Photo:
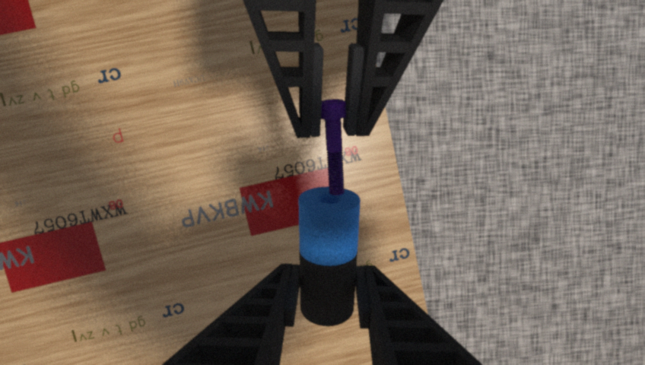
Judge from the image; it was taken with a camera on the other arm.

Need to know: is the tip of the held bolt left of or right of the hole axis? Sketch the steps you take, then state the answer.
Tip at [336, 192], hole at [329, 198]
Gap along the axis ≈ 0.8 mm
Pushed straight in, it lands at [336, 195]
Its miss has a component of 7.2 px right
Scale that way ≈ 4.0 px/mm
Offset = 7.2 / 4.0 = 1.8 mm
So: right
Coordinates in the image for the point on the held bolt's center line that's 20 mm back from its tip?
[332, 113]
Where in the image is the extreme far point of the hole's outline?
[329, 194]
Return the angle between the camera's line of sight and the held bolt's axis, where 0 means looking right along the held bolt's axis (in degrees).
66°
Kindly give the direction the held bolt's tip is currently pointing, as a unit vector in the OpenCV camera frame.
[0.07, 0.92, 0.39]
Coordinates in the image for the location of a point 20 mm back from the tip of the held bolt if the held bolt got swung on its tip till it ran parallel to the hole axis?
[339, 113]
